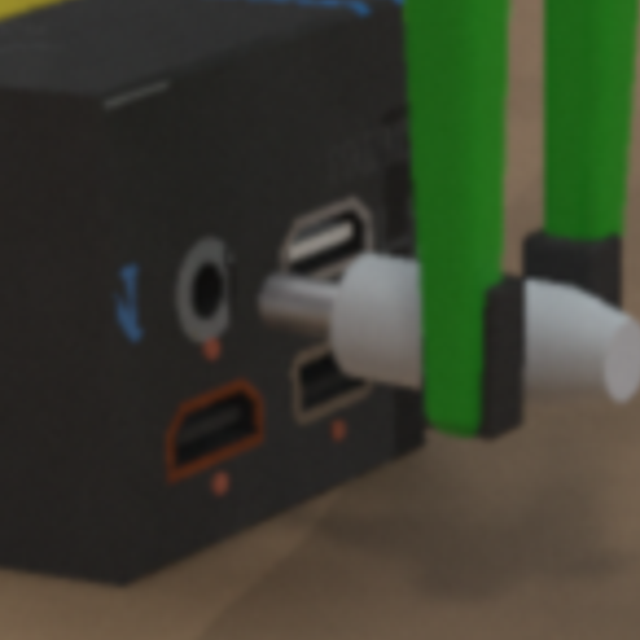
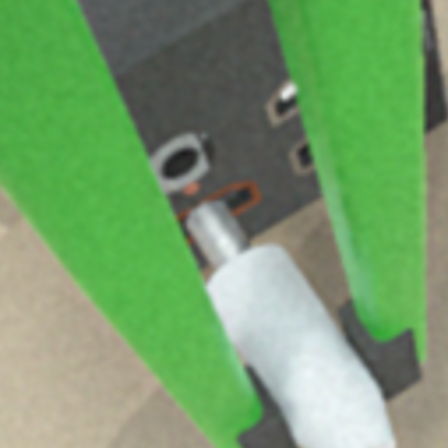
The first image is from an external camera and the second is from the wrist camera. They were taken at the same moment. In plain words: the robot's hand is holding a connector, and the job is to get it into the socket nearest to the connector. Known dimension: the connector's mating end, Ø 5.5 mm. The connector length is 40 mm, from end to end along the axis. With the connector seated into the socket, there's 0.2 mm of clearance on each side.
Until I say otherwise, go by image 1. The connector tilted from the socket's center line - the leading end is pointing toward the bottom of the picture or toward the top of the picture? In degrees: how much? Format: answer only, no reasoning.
Up, 2.4°
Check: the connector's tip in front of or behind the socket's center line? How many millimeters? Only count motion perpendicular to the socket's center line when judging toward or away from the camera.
In front, 1 mm
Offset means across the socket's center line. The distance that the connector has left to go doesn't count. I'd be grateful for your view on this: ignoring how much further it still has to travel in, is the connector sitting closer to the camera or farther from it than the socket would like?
closer
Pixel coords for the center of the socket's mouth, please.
(206, 290)
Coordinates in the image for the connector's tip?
(269, 299)
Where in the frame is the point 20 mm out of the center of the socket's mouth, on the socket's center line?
(380, 311)
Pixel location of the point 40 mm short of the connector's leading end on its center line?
(625, 360)
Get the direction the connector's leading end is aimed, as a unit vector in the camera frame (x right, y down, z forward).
[-0.86, -0.20, 0.47]
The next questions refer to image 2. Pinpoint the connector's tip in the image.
(203, 212)
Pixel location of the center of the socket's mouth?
(180, 163)
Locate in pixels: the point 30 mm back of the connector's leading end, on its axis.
(324, 395)
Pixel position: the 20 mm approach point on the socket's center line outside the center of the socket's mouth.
(259, 276)
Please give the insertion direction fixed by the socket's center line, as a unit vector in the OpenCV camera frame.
[-0.55, -0.76, 0.33]
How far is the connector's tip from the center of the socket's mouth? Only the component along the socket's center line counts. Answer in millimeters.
8 mm
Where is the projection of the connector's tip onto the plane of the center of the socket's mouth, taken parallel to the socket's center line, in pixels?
(171, 166)
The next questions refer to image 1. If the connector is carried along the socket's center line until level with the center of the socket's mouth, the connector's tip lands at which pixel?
(199, 291)
